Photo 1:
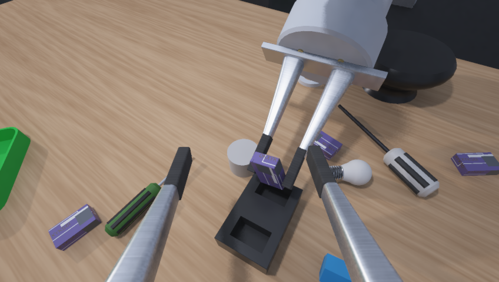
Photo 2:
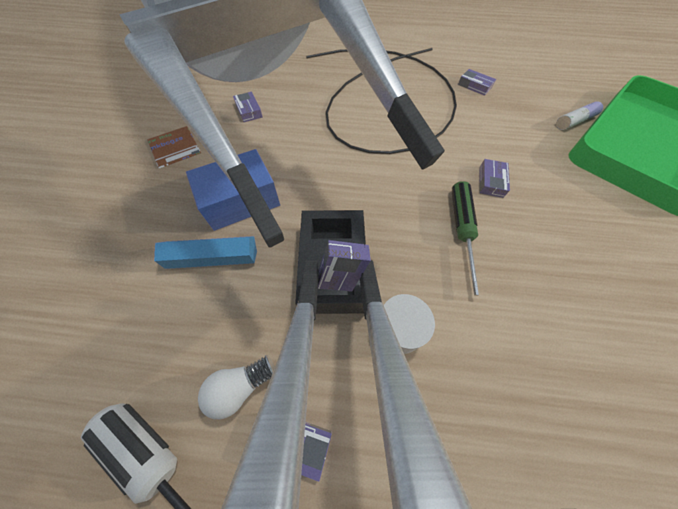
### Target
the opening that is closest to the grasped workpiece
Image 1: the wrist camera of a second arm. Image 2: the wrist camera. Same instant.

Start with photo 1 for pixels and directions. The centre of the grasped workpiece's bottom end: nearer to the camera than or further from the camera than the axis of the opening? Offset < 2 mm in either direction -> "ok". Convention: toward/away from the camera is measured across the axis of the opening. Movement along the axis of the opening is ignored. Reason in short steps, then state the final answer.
Photo 1: bottom at (274, 181), opening at (273, 191)
Photo 2: bottom at (334, 283), opening at (331, 282)
Let g be the gap along the axis, d the offset away from photo 1's camera, and s the offset to the right in photo 1
s ≈ -0.3 mm
In photo 1 it looks 8.5 mm out along the axis: 0.44 g + 0.9 d = 8.5
In photo 2 it looks -0.7 mm out along the axis: 0.38 g - 0.88 d - 0.29 s = -0.7
Solving: g = 9.3 mm, d = 4.9 mm
Answer: Further
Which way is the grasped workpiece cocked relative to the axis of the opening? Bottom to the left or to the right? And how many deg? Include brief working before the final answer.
Bottom at (274, 181)
30 mm back along its center line: (265, 162)
If it were straight, that would be at (275, 162)
The difference has a component of 9.8 px to the left
At about 1.32 px/mm, that's 9.8 / 1.32 = 7.4 mm
Its back end leans asin(7.4 / 30) = 14° that way, so its bottom points to the right
Answer: 14° right
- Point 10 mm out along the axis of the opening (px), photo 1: (273, 186)
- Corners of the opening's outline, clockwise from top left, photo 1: (263, 177), (292, 190), (284, 207), (254, 192)
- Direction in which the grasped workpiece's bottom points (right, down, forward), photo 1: [0.29, 0.60, 0.75]
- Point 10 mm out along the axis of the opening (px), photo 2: (331, 275)
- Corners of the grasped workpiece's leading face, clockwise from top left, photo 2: (317, 274), (351, 277), (351, 291), (316, 288)
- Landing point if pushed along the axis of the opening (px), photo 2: (334, 288)
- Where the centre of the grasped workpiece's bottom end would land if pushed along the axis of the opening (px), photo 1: (273, 186)
